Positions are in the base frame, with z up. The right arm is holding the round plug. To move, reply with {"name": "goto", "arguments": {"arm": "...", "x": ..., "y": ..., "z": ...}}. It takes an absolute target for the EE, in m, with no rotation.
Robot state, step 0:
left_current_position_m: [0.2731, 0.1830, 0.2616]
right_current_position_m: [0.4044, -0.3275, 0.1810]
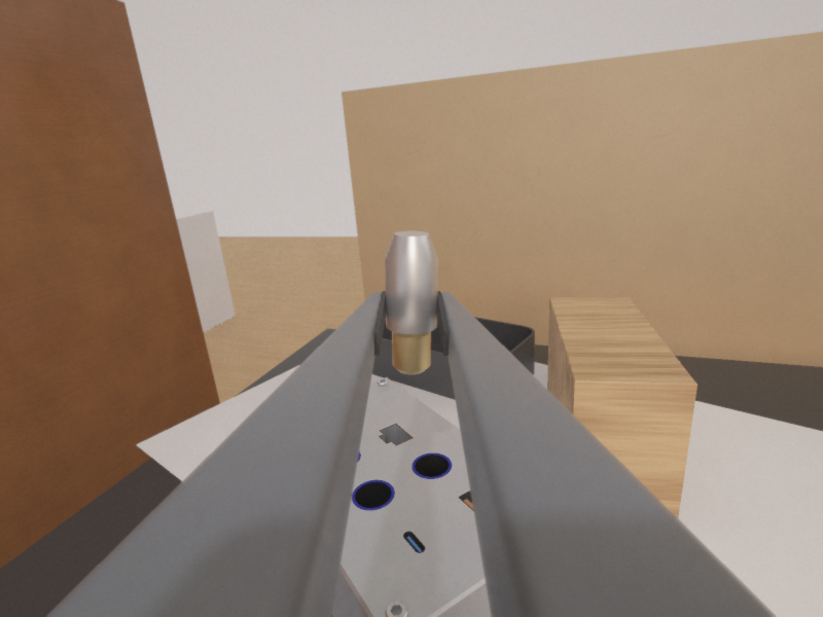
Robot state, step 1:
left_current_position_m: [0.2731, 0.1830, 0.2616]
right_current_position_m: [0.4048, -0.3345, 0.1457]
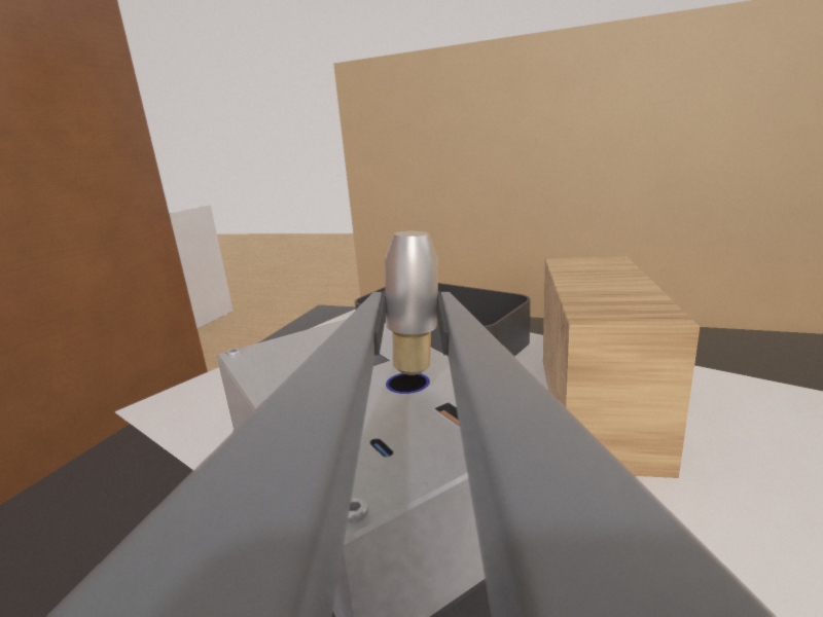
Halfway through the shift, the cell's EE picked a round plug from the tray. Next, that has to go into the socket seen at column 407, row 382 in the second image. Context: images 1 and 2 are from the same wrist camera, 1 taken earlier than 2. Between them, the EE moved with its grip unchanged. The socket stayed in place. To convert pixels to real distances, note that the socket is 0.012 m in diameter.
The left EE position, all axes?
[0.2731, 0.1830, 0.2616]

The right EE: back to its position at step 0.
{"name": "goto", "arguments": {"arm": "right", "x": 0.4044, "y": -0.3275, "z": 0.1810}}

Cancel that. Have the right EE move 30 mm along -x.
{"name": "goto", "arguments": {"arm": "right", "x": 0.3748, "y": -0.3345, "z": 0.1457}}

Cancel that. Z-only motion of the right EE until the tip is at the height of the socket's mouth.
{"name": "goto", "arguments": {"arm": "right", "x": 0.4048, "y": -0.3345, "z": 0.1385}}
